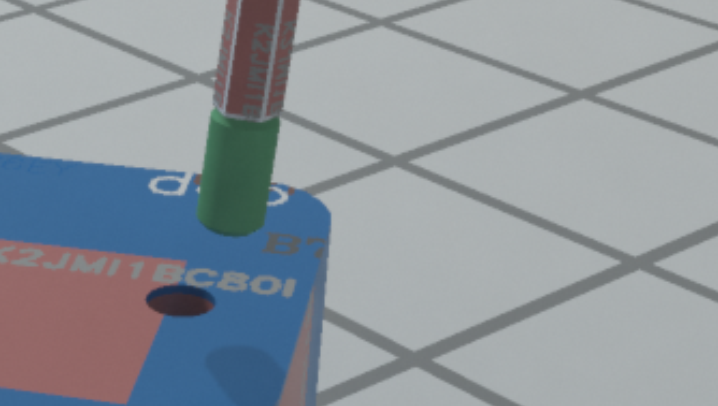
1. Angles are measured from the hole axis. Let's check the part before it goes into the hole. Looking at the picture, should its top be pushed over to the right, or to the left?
Left
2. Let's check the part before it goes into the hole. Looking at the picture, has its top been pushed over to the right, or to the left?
Right
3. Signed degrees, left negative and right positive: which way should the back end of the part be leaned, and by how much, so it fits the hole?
-5°
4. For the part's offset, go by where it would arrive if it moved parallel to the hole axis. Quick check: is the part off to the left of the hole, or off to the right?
It's off to the right.
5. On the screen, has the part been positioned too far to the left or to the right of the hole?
It has been positioned too far to the right.
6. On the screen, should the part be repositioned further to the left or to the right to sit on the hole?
It should be repositioned further to the left.
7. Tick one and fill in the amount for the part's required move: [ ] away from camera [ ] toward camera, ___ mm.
Away from camera, 7 mm
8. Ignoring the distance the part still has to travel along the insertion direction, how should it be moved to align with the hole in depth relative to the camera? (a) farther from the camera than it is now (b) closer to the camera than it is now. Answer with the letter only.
a
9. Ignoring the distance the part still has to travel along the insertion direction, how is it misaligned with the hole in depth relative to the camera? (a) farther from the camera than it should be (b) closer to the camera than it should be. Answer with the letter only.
b
